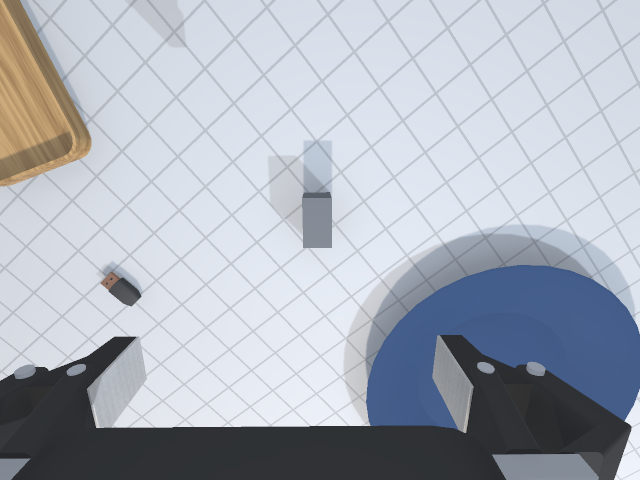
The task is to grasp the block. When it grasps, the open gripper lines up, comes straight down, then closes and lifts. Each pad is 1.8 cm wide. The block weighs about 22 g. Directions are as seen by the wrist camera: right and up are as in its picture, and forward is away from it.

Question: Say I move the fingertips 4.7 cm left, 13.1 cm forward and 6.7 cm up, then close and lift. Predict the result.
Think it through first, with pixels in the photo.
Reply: Open fingertips: (176, 210) and (314, 210)
Their height above the table: 1.0 cm
Way in: a finger hits the block at (315, 203).
Answer: A finger hits the block on the way in.
